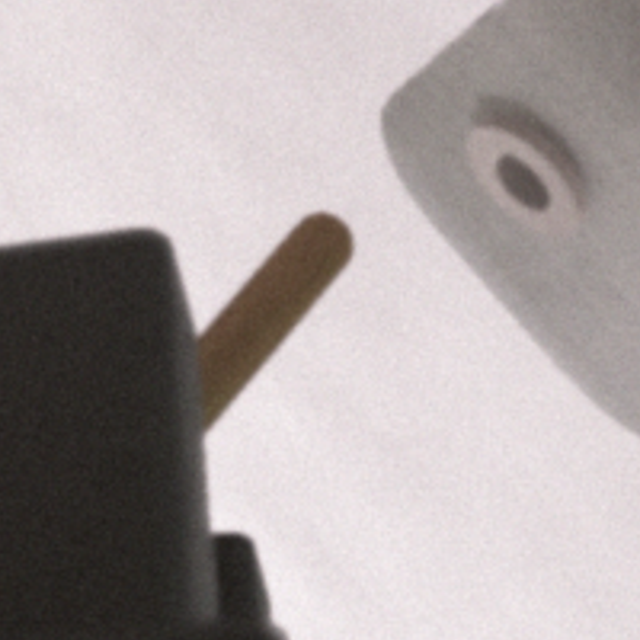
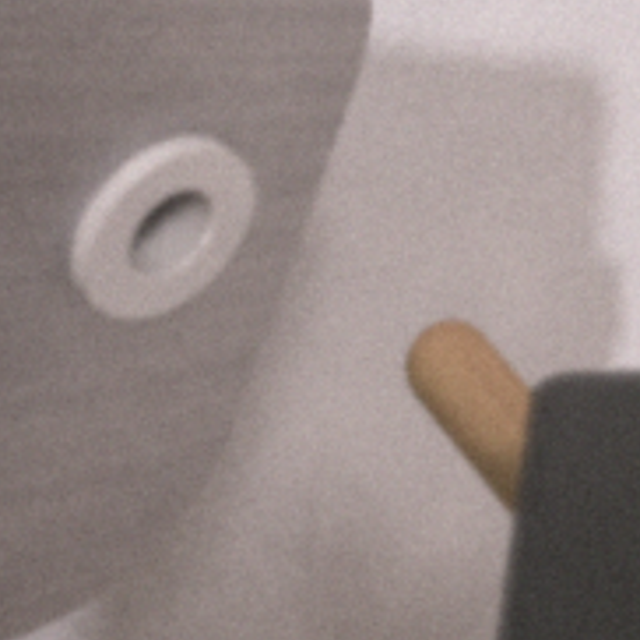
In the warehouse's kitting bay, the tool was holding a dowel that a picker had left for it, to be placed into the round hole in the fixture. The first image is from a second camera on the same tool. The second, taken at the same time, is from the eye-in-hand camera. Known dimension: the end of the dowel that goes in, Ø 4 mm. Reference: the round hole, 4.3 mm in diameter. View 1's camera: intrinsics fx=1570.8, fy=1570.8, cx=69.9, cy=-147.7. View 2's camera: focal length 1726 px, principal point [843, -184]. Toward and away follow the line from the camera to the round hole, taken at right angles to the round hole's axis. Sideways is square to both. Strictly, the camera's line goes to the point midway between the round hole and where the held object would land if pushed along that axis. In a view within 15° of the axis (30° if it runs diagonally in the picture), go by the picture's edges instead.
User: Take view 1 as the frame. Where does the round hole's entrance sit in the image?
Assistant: [520, 182]
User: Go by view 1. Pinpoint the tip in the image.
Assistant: [339, 223]
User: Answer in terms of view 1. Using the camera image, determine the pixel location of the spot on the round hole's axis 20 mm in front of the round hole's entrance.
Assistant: [312, 383]
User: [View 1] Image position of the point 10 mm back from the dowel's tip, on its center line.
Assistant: [246, 332]
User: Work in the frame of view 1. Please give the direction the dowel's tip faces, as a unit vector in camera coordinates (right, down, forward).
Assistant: [0.65, -0.53, 0.54]
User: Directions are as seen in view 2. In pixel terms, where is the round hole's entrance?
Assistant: [173, 234]
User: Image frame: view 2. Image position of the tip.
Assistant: [426, 337]
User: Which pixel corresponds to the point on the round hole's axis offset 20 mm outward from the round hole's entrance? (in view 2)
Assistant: [457, 469]
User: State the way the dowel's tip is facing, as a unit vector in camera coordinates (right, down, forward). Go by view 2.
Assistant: [-0.68, -0.48, 0.56]
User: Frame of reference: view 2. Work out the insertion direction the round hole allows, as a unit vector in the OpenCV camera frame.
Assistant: [-0.78, -0.36, 0.50]
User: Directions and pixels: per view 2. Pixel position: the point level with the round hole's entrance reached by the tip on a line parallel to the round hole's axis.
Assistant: [272, 216]
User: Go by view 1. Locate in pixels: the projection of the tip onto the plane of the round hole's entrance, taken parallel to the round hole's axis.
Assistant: [458, 115]
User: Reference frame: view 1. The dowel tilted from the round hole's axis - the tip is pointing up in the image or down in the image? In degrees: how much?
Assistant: Up, 6 degrees
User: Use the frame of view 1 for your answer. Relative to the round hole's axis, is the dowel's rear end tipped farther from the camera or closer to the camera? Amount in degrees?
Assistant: Closer, 7 degrees
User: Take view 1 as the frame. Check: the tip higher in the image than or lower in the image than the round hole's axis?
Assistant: Higher
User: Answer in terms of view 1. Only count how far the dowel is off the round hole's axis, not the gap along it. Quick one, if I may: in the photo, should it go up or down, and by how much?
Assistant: Down, 6 mm
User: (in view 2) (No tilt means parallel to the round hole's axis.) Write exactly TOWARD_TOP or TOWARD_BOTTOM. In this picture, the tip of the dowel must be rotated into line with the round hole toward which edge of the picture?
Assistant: TOWARD_BOTTOM
